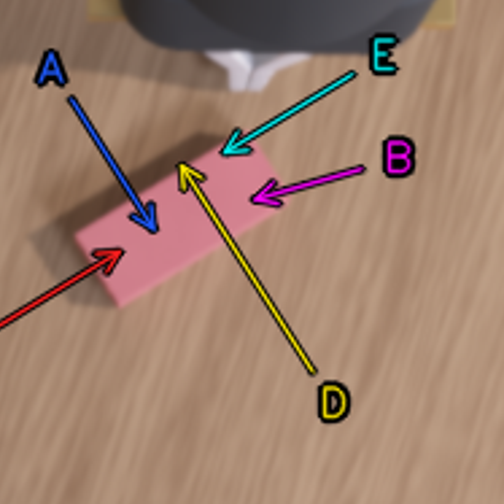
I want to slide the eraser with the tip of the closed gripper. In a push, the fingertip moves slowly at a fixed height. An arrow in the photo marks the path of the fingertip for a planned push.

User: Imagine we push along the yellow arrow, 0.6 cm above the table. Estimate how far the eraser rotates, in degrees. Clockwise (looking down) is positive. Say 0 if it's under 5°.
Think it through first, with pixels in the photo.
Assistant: The push goes from [312, 371] to [181, 165].
In the photo, it goes mostly up.
The center of mass is at [182, 219].
The push's line passes right of the center of mass.
Pushing up, right of the center of mass, turns it counterclockwise.
Answer: -54
